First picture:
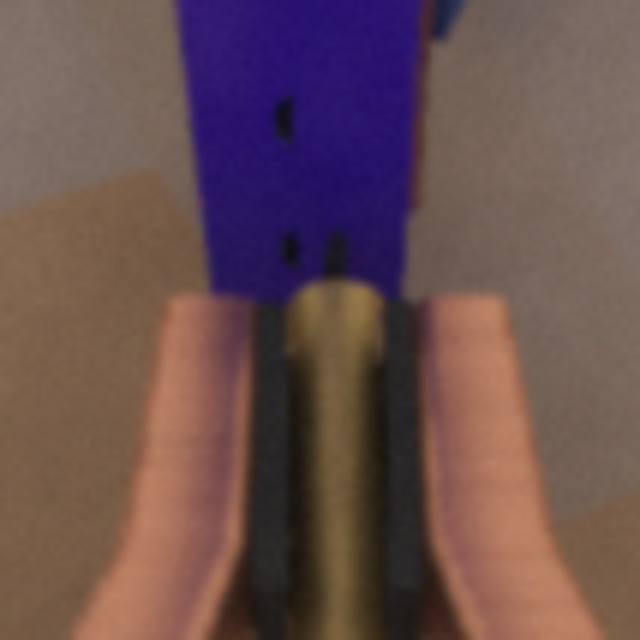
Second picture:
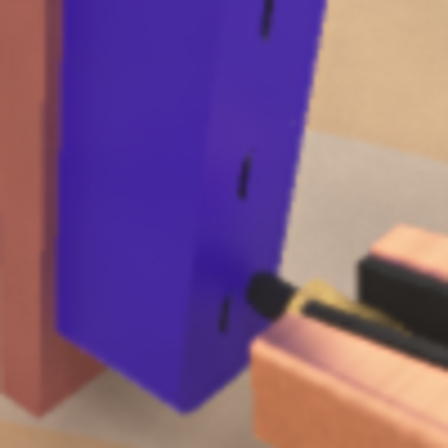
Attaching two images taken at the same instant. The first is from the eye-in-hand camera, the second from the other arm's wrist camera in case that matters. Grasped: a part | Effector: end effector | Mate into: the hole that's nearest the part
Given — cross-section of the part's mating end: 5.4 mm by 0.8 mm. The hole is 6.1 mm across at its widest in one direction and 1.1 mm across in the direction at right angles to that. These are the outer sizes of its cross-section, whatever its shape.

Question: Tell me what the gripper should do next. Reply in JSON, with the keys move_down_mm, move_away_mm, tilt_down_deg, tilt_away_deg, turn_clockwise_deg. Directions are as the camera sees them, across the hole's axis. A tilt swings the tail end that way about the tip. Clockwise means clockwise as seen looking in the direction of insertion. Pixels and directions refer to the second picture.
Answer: {"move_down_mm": 4.0, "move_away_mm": -1.1, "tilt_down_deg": 0, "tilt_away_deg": 0, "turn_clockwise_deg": -14}
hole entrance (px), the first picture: (289, 249)
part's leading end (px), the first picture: (332, 238)
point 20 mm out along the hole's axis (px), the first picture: (288, 464)
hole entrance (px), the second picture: (224, 314)
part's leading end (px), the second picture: (248, 286)
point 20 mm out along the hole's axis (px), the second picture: (377, 406)
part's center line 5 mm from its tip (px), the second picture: (285, 307)
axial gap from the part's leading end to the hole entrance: 0.2 mm
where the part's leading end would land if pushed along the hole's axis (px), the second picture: (247, 285)
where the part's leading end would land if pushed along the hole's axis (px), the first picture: (332, 236)
